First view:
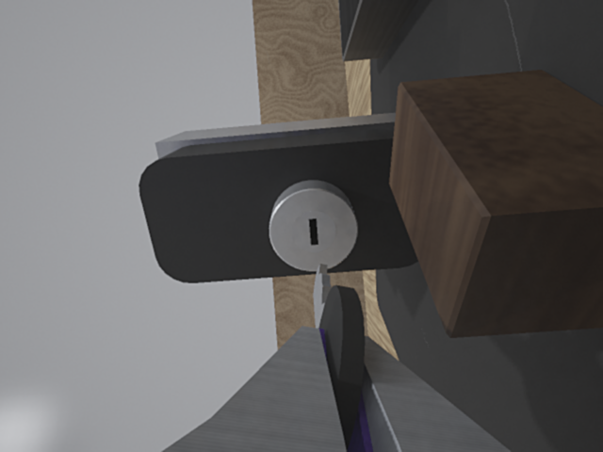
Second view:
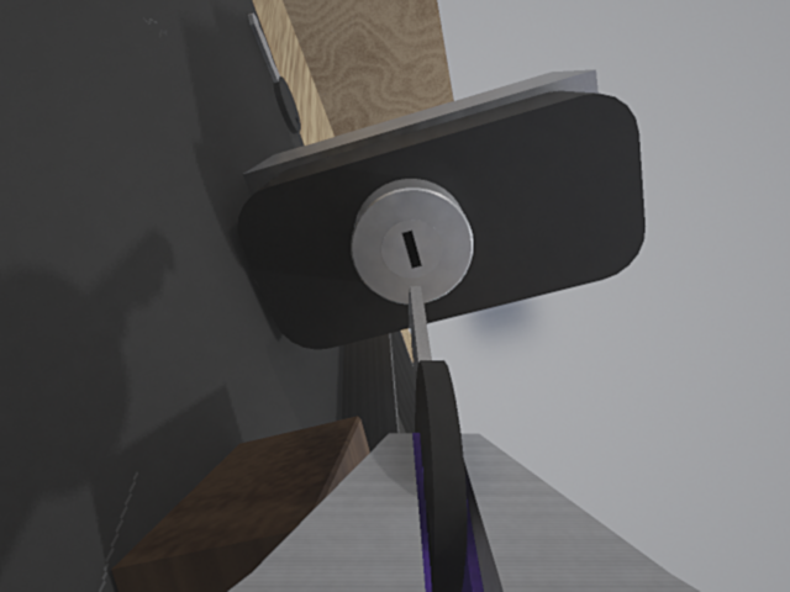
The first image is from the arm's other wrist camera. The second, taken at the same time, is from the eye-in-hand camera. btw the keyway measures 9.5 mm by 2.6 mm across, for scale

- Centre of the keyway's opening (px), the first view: [313, 232]
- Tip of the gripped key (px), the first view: [319, 274]
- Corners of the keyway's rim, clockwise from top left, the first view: [308, 218], [316, 218], [318, 244], [310, 245]
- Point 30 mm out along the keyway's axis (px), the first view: [317, 276]
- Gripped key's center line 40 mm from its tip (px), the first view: [332, 374]
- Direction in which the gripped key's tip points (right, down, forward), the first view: [0.00, -0.24, 0.97]
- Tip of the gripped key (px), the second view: [413, 298]
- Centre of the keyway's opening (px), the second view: [412, 249]
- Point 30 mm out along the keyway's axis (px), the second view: [418, 302]
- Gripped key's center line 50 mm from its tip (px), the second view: [446, 570]
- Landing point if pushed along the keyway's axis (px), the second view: [408, 249]
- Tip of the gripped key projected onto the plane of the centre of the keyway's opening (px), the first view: [315, 232]

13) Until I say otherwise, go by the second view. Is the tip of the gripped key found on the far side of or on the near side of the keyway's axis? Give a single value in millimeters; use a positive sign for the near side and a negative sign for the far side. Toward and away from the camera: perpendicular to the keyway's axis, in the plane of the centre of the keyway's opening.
0.2

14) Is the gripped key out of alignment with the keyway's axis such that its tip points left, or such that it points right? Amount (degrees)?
Left, 1°

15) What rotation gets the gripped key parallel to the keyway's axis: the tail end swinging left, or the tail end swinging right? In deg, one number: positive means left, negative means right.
1

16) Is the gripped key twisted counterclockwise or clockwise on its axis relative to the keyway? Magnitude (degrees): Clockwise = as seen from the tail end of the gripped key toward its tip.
Clockwise, 16°

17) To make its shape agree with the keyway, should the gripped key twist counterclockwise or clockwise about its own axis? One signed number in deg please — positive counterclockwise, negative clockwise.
16

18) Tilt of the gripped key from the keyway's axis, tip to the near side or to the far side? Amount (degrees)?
Near side, 7°

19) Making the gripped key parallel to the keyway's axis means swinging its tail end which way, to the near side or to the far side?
Near side

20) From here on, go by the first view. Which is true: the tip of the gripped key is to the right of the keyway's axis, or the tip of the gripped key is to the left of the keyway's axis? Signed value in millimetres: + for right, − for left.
0.7

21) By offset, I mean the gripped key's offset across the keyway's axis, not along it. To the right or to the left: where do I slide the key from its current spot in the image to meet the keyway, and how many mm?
To the left, 0.7 mm
